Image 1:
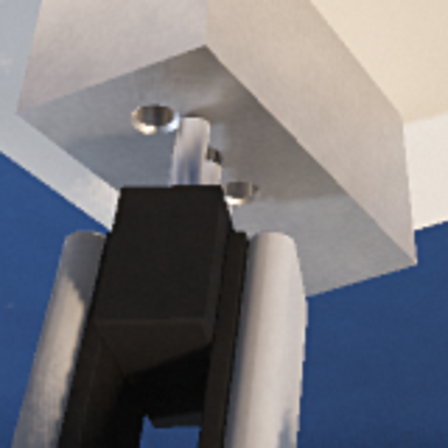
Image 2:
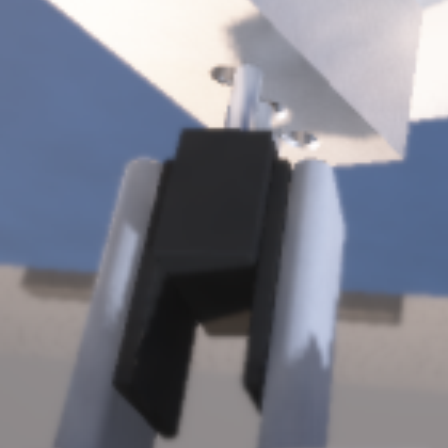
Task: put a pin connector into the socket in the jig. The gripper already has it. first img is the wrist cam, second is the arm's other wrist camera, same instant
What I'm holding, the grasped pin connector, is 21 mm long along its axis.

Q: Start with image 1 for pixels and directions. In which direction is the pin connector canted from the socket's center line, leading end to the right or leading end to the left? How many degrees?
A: Right, 4.1°
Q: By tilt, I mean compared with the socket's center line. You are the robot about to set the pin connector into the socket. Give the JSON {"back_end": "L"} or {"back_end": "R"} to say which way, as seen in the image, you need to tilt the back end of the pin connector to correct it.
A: {"back_end": "R"}
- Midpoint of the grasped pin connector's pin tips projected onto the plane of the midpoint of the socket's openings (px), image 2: (261, 104)
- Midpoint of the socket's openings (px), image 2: (267, 110)
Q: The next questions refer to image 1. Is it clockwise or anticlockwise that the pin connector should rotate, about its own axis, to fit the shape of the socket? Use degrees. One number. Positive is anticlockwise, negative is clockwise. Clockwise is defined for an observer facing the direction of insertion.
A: +22.9
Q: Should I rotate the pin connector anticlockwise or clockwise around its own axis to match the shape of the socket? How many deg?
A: Anticlockwise, 22.9°
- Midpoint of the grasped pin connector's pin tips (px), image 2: (260, 108)
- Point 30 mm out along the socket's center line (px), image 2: (196, 397)
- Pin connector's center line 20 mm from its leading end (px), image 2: (228, 287)
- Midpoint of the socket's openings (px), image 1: (199, 158)
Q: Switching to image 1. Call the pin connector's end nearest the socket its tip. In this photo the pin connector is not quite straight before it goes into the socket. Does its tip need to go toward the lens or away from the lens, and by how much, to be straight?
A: Away from the lens, 2.2°
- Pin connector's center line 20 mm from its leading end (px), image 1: (177, 366)
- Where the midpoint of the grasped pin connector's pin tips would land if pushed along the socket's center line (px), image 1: (206, 164)
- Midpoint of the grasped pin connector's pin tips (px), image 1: (206, 168)
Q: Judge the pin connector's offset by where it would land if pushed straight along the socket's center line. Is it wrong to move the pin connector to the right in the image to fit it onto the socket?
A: Yes
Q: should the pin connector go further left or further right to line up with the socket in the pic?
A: further left
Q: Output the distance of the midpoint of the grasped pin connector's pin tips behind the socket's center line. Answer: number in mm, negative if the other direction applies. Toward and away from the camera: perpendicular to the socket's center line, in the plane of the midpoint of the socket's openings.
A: +1
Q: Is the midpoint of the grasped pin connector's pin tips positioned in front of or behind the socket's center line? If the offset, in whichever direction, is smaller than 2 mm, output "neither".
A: neither
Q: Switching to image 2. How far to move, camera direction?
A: 1 mm away from the camera.
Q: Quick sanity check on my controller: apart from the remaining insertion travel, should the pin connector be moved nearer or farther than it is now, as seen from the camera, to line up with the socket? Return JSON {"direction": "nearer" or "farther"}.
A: {"direction": "farther"}
